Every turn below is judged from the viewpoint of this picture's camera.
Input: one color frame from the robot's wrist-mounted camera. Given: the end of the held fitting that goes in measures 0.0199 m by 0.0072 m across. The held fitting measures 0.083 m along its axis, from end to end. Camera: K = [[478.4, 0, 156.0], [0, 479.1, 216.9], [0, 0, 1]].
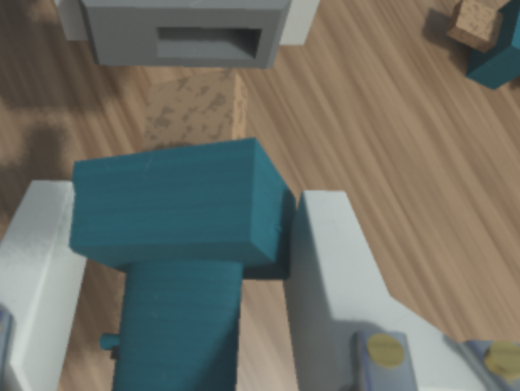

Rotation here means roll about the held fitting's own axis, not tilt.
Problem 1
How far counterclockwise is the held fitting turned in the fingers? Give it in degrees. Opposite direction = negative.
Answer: 26

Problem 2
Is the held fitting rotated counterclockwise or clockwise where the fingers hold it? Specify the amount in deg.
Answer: 26° counterclockwise
